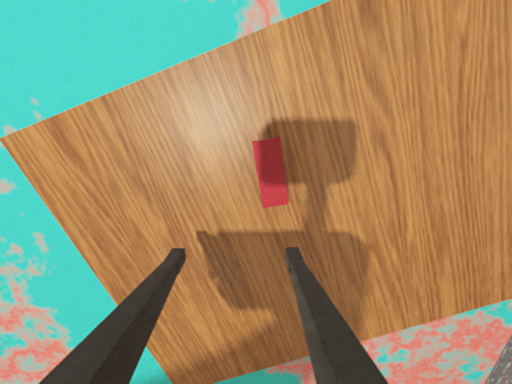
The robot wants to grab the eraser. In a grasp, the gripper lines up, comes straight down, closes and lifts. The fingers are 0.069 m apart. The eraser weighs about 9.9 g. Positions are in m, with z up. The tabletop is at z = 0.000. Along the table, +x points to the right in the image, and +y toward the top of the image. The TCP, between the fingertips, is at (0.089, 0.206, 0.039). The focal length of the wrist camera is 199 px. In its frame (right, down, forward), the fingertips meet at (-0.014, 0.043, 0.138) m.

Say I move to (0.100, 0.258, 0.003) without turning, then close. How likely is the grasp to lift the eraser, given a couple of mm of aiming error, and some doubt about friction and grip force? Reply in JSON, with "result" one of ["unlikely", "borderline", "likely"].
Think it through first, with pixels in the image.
Open fingertips: (207, 170) and (294, 170)
Their height above the table: 0.003 m
Way in: clear.
The fingers overlap it by 0.008 m from their tips.
Width at the pads: 0.020 m
Once gripped, the pads press on it head-on.
Weight: about 9.9 g
Center of mass: (270, 173), 0.001 m horizontally from the middle of where it's gripped
The pads can hold that.
Answer: {"result": "likely"}

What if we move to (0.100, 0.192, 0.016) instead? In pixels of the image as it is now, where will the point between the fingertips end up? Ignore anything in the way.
(251, 252)
